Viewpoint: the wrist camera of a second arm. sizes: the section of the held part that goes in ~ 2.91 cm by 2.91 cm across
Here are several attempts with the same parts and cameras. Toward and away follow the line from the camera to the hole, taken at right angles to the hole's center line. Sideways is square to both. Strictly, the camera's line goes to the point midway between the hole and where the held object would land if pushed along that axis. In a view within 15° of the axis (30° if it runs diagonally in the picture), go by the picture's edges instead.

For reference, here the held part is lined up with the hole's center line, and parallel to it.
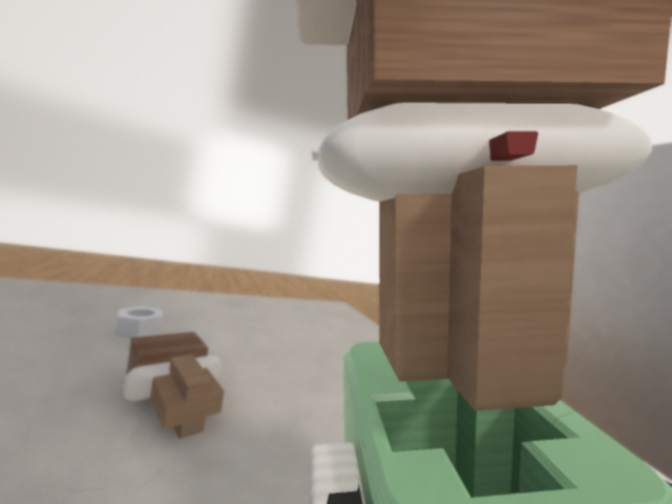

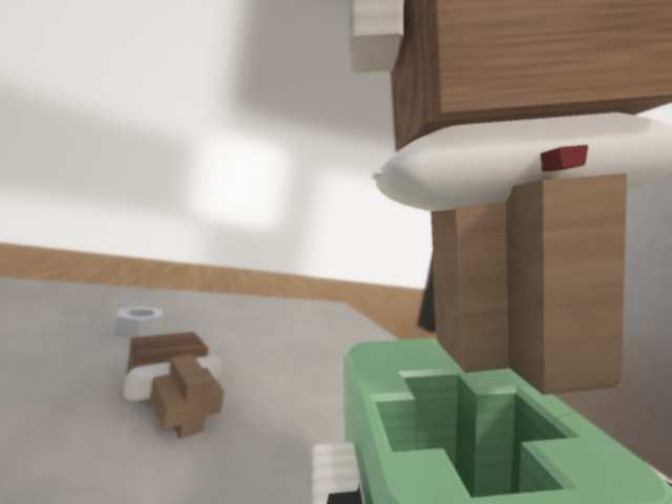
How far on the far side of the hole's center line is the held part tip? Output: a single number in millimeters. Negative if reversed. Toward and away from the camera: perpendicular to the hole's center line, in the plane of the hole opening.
10.7
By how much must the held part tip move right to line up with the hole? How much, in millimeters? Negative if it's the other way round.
-9.2
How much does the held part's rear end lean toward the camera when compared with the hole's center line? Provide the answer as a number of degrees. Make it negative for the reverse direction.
2
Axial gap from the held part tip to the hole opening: 9.7 mm

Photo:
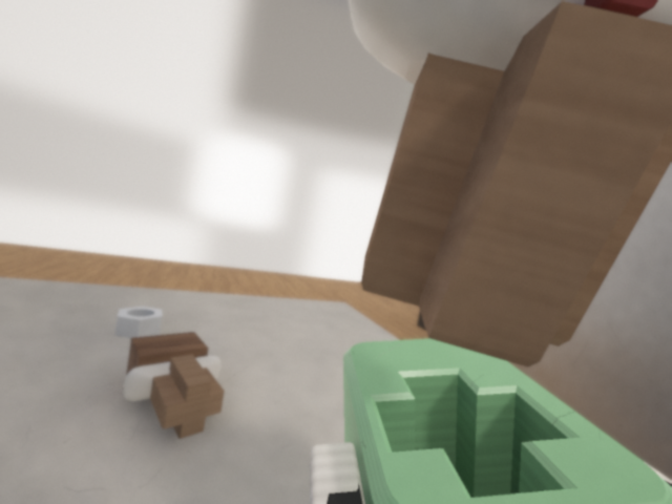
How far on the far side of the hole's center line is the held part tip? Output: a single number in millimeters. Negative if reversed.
-7.9
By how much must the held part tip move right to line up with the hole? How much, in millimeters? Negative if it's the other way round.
2.6
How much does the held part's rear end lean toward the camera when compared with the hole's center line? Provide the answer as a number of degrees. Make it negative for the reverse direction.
4
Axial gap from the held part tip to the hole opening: 23.6 mm

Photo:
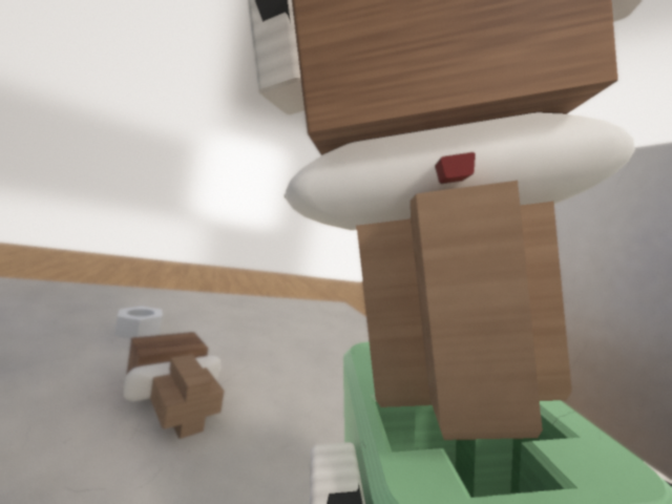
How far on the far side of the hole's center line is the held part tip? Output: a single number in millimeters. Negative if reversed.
-3.4
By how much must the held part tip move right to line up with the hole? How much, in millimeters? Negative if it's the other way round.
0.7
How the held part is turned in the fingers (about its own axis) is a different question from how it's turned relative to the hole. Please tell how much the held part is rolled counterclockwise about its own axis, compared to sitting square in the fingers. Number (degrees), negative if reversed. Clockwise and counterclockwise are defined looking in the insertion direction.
12
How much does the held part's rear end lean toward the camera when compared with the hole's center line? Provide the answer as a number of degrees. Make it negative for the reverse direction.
-2
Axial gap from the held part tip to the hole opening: 7.3 mm

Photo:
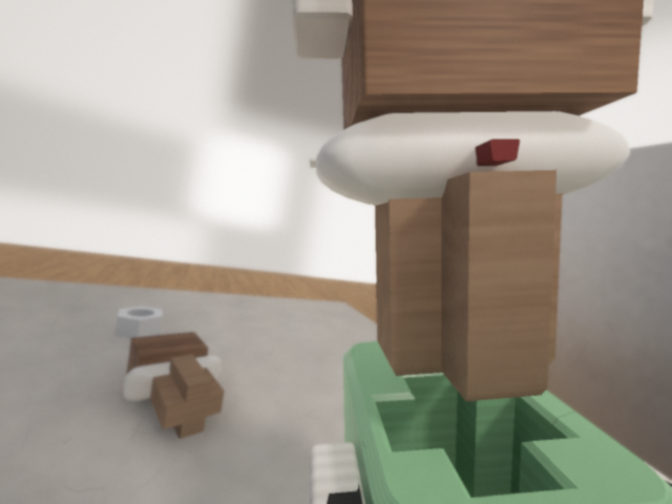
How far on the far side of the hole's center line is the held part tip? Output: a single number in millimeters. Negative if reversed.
2.3
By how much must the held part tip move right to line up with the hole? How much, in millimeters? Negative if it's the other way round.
1.0
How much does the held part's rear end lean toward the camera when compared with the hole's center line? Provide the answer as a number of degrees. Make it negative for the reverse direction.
0
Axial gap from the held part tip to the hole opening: 10.2 mm

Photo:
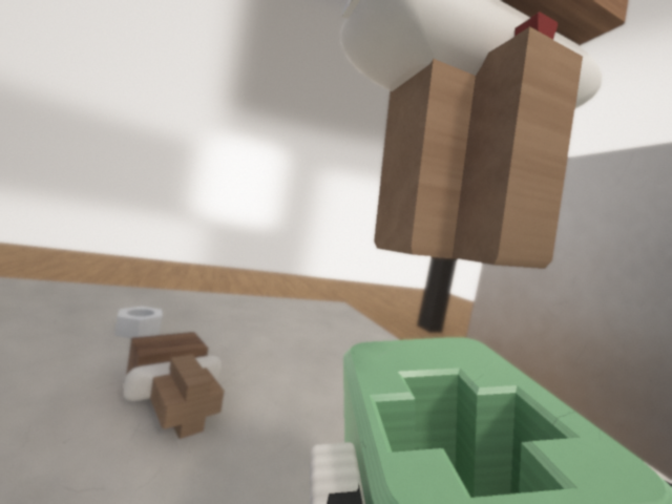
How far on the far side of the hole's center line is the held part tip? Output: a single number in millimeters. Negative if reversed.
4.6
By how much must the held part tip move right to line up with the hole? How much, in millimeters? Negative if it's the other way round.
2.5
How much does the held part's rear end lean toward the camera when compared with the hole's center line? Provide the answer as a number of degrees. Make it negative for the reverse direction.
-5
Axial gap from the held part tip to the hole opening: 29.0 mm

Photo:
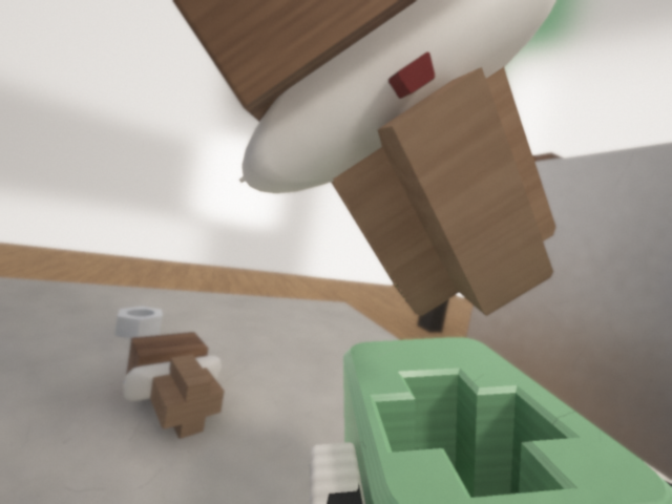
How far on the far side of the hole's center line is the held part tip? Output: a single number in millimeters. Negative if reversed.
7.3
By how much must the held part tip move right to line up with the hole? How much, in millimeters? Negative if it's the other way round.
-0.3
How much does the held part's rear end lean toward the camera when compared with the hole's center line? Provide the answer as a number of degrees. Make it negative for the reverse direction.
28
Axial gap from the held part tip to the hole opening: 27.1 mm
